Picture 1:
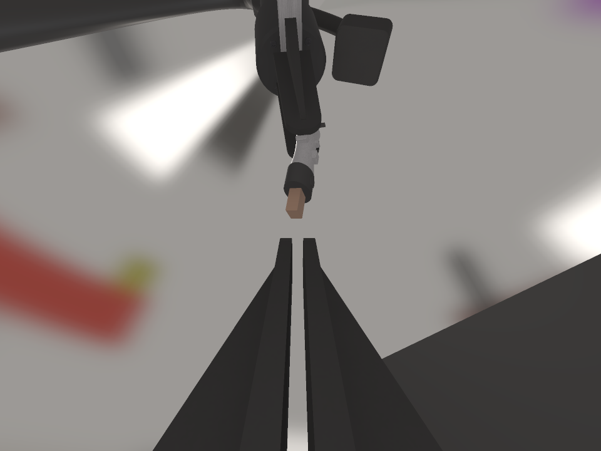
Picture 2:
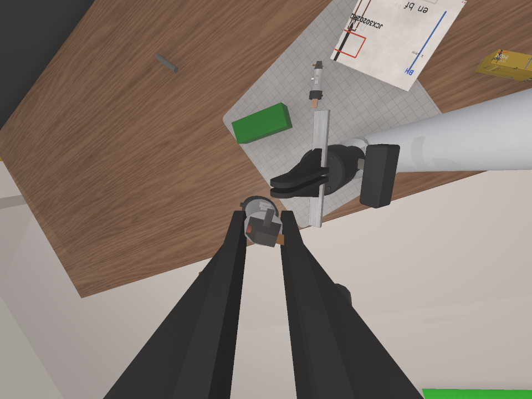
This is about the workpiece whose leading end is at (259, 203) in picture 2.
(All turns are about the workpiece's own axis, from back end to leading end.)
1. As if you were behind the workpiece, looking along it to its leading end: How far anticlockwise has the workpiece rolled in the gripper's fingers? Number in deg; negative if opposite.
-15
